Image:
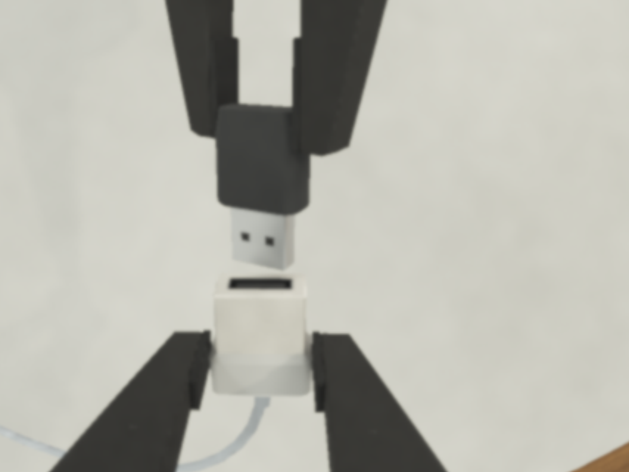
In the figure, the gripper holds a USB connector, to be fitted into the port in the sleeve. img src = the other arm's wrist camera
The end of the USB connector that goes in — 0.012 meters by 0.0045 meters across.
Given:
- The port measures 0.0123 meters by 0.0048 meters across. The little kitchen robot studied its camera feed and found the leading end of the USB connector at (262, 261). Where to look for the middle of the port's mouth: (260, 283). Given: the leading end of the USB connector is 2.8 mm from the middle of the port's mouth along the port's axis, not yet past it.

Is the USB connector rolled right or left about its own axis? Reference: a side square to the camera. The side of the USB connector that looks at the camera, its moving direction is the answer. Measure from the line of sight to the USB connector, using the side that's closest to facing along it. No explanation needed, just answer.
Left
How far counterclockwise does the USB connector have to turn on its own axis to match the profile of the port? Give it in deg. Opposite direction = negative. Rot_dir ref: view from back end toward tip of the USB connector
25
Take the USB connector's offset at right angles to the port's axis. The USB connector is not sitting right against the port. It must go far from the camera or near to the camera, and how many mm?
Near to the camera, by 4.2 mm.
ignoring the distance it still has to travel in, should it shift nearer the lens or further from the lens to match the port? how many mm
nearer the lens, 4.2 mm
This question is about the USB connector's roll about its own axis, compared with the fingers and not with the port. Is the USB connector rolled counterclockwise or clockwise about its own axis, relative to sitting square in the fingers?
Counterclockwise
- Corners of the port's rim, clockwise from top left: (230, 278), (291, 278), (292, 289), (228, 289)
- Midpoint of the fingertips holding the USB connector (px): (263, 142)
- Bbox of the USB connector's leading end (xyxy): [231, 252, 294, 271]
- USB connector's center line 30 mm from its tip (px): (262, 111)
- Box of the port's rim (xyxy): [228, 278, 292, 289]
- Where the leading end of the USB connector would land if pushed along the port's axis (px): (263, 274)
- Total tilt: 0°
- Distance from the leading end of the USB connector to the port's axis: 4.3 mm
